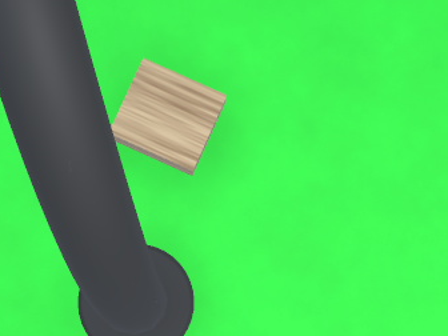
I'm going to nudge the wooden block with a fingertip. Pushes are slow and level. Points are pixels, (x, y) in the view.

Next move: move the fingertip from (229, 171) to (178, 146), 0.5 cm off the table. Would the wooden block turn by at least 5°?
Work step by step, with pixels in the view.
In the view, it goes mostly left.
The center of mass is at (168, 118).
The push's line passes below the center of mass.
Pushing left, below the center of mass, turns it clockwise.
Answer: Yes
